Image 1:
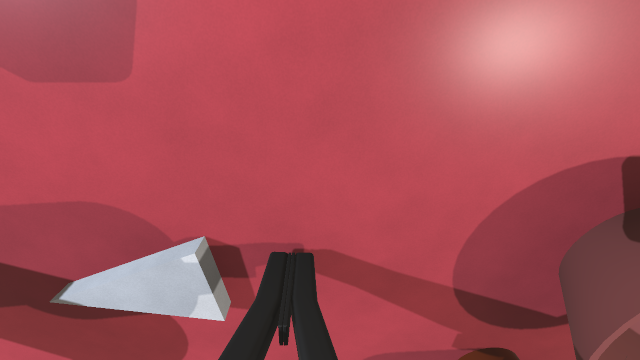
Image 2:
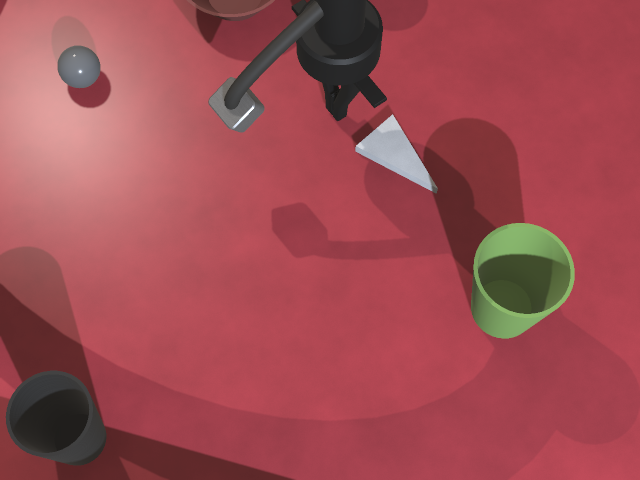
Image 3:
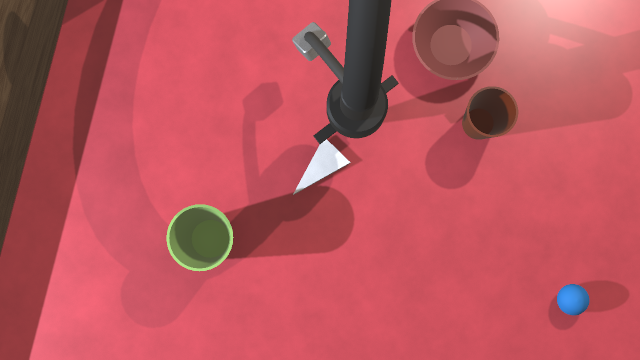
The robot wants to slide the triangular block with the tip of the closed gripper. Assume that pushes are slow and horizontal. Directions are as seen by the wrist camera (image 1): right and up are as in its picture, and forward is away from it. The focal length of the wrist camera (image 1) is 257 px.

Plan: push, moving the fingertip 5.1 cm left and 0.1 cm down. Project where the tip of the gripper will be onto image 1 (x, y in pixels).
(191, 262)

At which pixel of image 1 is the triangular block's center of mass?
(162, 284)

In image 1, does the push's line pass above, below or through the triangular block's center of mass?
Above it

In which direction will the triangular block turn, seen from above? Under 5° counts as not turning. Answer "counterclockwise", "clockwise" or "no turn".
counterclockwise
